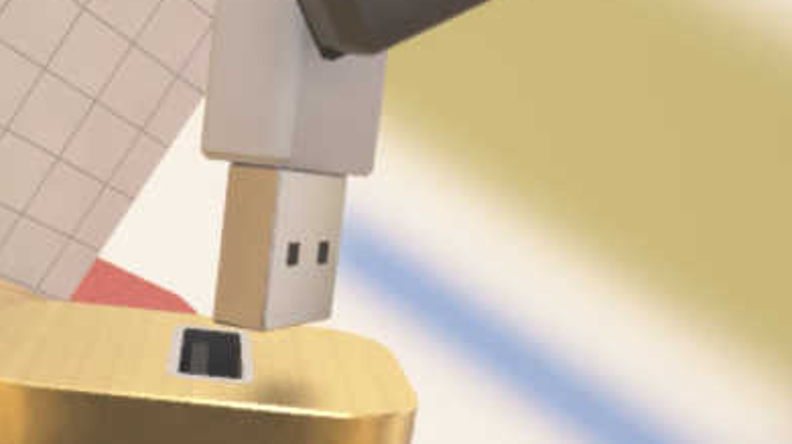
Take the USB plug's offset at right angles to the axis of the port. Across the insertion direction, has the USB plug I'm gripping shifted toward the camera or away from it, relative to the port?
It has shifted toward the camera.
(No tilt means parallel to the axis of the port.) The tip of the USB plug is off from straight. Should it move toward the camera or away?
away
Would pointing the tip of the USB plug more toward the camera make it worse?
Yes
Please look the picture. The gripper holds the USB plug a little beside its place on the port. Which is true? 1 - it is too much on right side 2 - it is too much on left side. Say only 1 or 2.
1
